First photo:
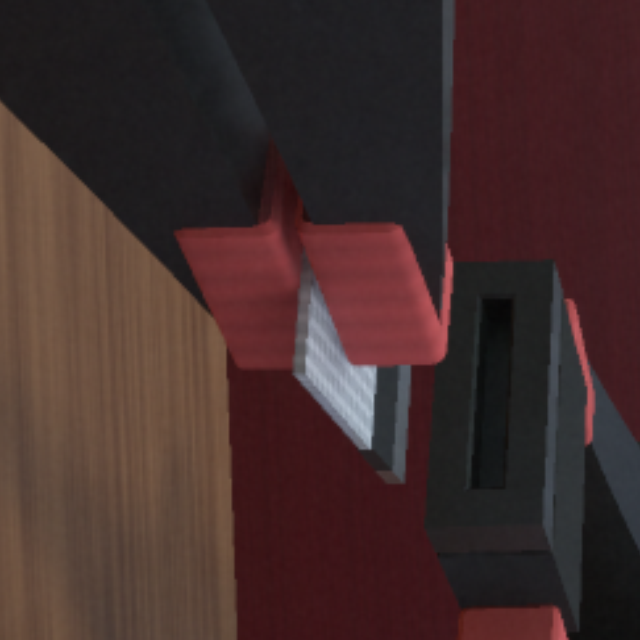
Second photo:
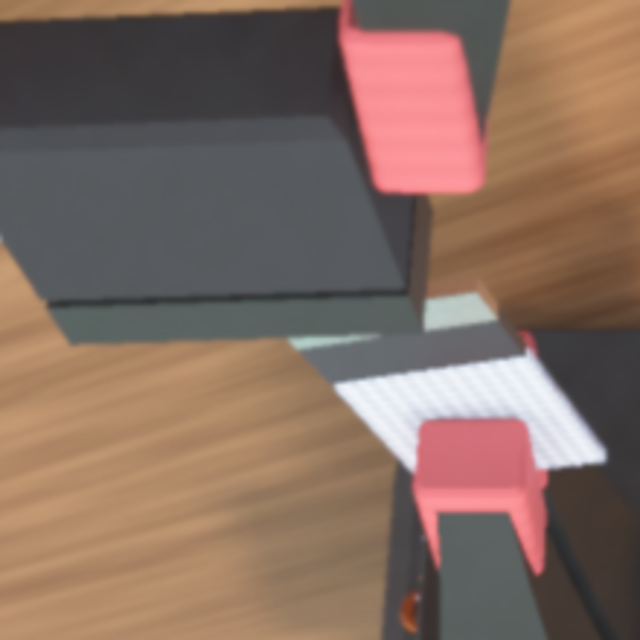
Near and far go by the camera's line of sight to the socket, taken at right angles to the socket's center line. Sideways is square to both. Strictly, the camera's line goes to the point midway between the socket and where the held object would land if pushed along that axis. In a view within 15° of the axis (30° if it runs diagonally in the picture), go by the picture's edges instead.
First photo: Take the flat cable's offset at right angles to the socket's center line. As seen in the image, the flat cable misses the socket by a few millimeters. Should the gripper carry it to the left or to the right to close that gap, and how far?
To the right, 5.9 mm
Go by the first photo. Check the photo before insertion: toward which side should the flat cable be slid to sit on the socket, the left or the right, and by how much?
The right, 5.9 mm
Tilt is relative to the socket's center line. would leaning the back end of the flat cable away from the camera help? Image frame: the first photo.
yes
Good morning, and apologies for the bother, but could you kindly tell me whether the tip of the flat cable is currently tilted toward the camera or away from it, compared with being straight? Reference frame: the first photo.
Away
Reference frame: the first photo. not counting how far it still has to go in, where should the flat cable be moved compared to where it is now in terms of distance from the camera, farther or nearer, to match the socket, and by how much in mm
farther, 3.1 mm
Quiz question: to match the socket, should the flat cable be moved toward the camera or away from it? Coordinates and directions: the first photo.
Away from it
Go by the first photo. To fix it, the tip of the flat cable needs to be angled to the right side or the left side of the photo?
It needs to be angled to the left side.
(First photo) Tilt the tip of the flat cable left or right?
Left
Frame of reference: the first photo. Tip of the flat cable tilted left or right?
Right
